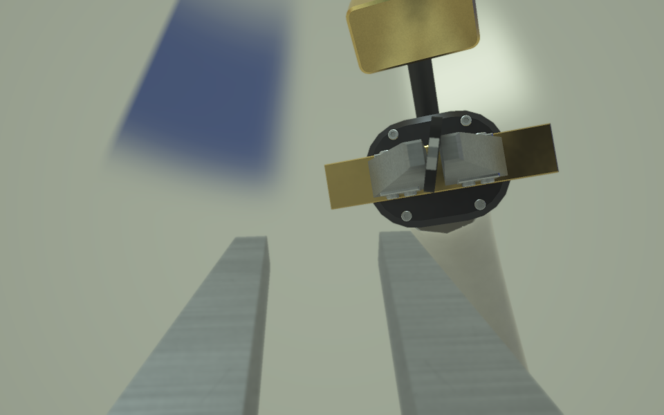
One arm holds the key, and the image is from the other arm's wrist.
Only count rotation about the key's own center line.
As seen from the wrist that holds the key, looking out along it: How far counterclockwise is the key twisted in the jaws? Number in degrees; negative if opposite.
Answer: +15

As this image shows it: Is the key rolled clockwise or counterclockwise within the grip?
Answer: clockwise

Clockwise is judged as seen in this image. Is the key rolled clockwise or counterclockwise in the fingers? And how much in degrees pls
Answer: clockwise, 15 degrees
